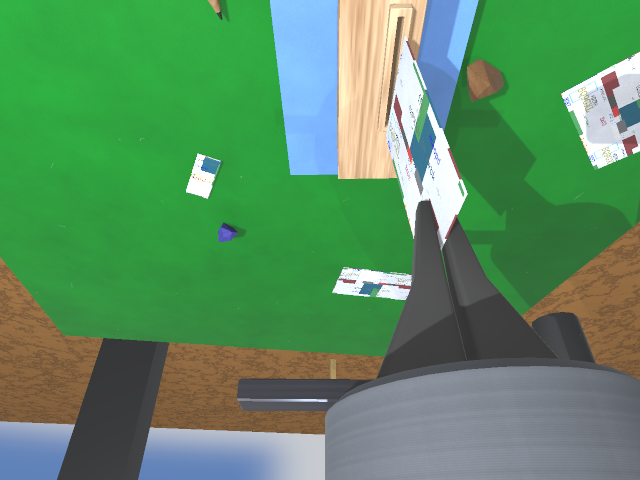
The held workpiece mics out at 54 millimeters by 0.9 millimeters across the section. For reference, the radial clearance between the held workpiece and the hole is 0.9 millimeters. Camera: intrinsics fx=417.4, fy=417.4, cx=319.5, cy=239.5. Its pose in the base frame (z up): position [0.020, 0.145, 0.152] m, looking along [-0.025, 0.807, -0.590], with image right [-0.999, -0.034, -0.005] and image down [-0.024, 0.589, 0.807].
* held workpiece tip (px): (394, 92)
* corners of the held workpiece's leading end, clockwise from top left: (403, 39), (405, 39), (387, 134), (386, 134)
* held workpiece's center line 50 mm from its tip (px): (419, 170)
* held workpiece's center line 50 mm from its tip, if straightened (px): (407, 167)
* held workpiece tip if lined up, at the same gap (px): (393, 82)
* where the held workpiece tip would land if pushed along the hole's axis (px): (394, 88)
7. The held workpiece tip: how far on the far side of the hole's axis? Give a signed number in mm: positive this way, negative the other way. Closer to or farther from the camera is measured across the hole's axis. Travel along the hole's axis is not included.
5
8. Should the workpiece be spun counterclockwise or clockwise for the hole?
Counterclockwise
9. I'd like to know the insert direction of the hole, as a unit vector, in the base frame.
[0.00, 0.00, -1.00]
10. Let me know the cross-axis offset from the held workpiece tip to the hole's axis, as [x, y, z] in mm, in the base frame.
[1.3, -5.2, 0.0]
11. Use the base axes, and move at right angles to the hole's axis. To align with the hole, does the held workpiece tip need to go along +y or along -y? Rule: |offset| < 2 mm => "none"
-y
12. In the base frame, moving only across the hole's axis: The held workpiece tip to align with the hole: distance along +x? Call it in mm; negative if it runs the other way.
1
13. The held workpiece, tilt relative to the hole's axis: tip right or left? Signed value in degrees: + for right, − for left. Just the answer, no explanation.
-5.1
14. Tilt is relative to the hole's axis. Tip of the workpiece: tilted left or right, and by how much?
Left by 5.1°
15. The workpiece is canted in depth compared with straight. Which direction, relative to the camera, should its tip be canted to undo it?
Away from the camera
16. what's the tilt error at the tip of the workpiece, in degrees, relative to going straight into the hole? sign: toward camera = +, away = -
+3.5°
